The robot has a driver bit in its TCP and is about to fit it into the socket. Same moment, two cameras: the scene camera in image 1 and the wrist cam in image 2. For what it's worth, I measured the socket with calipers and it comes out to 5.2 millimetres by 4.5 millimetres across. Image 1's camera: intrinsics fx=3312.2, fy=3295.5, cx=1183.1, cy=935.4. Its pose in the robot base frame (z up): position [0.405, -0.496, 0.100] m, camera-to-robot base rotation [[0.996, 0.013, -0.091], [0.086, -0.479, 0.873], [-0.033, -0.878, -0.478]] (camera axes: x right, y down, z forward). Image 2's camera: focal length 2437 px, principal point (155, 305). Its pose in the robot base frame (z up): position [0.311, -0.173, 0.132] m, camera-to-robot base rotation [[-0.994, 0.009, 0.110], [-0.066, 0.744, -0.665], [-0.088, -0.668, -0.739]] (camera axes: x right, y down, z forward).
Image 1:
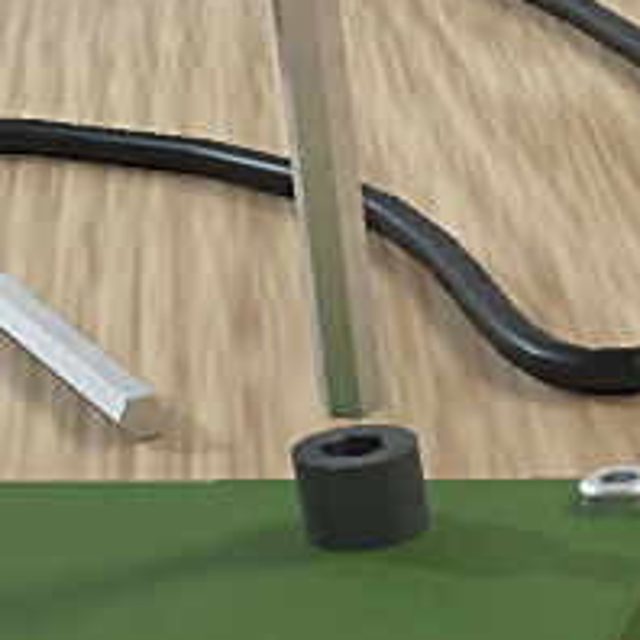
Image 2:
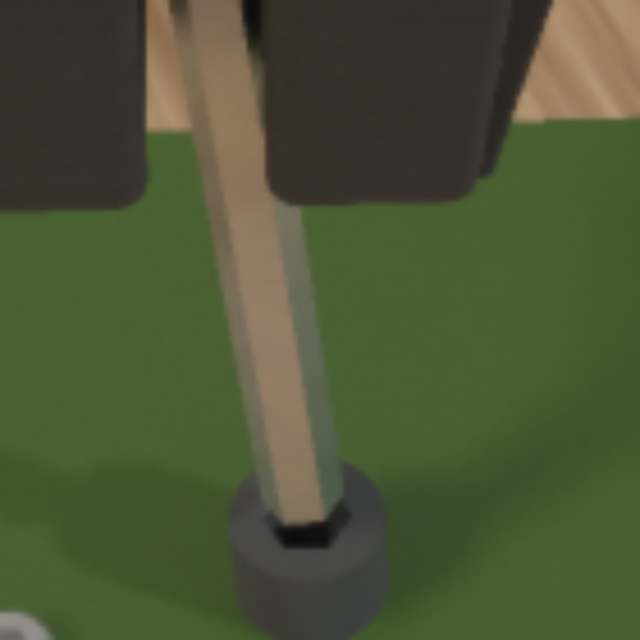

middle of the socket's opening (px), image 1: (354, 445)
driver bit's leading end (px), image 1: (352, 408)
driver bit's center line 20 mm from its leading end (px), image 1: (324, 158)
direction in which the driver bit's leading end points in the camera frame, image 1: [-0.04, 0.83, 0.56]
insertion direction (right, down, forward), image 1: [0.03, 0.88, 0.48]
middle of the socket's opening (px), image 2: (306, 516)
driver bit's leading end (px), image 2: (303, 499)
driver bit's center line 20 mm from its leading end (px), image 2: (260, 247)
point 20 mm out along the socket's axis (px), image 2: (291, 293)
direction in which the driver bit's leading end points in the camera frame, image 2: [0.16, 0.73, 0.66]
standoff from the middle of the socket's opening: 2.7 mm
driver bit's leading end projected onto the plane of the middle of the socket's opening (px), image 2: (305, 526)
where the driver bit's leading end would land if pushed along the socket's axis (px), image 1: (358, 441)
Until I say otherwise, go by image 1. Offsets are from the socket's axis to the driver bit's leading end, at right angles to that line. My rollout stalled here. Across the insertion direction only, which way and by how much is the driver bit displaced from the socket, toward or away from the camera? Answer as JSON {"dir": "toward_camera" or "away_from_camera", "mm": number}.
{"dir": "away_from_camera", "mm": 0.7}
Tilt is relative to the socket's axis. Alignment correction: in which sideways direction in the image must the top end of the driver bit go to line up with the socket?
Left
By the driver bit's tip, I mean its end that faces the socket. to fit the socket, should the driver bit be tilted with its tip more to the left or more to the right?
right
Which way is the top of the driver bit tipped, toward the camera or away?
toward
